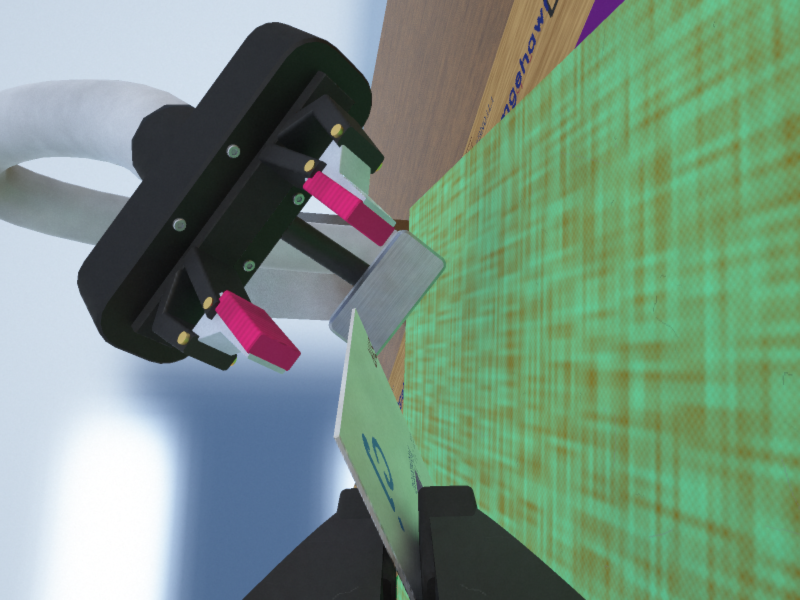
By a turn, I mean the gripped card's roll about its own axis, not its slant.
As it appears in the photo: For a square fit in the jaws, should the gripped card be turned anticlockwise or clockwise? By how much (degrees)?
Clockwise, 21.3°
